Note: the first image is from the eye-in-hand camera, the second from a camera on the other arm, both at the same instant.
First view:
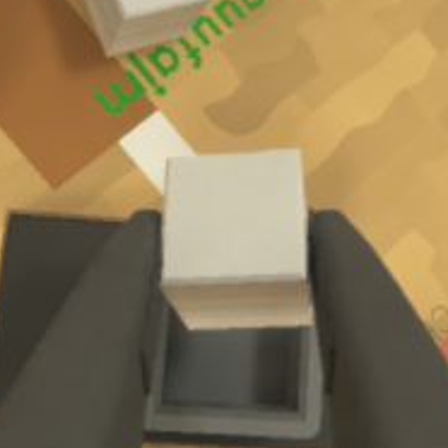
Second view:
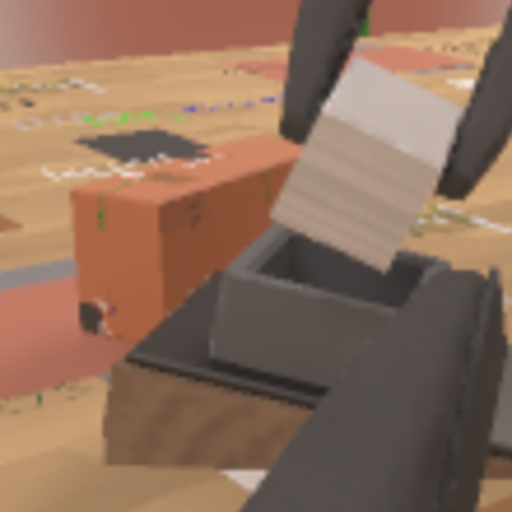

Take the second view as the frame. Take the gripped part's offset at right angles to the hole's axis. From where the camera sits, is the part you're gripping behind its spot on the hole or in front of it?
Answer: In front

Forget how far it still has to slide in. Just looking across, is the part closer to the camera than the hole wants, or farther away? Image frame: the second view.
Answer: closer

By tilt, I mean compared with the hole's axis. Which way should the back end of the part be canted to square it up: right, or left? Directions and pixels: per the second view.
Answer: It should be canted left.

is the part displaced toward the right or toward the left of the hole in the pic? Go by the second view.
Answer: toward the left

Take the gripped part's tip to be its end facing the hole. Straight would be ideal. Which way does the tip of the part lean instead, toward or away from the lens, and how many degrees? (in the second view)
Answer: Away from the lens, 18°

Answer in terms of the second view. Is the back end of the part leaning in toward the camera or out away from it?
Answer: toward

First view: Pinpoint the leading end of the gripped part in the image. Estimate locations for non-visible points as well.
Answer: [250, 270]

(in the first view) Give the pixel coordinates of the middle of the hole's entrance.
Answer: [235, 338]

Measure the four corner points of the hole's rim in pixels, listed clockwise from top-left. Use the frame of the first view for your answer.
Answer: [173, 264], [305, 274], [299, 414], [160, 406]

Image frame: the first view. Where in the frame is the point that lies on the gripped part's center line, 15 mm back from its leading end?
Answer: [240, 241]

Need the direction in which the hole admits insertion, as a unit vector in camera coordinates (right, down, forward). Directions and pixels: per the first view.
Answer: [-0.11, 0.22, 0.97]

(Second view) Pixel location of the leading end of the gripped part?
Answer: [342, 215]

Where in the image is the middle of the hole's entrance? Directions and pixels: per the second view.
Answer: [345, 265]

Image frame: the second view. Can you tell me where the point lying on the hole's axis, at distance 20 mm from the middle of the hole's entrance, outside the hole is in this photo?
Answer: [366, 174]

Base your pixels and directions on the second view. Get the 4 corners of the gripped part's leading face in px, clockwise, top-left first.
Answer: [306, 162], [406, 211], [381, 270], [273, 219]

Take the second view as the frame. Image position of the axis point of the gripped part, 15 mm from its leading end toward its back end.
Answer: [373, 157]

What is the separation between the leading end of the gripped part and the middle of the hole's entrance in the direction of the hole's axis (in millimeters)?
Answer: 15 mm

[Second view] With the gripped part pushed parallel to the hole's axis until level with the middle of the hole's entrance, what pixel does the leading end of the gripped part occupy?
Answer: [327, 286]

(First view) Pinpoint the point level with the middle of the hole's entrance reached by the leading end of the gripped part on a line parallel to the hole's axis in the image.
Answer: [241, 275]

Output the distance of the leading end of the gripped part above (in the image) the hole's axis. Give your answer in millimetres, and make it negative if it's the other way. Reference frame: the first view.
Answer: 13

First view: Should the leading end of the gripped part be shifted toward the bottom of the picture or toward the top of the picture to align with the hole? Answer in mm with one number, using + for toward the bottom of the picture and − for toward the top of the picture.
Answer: 13
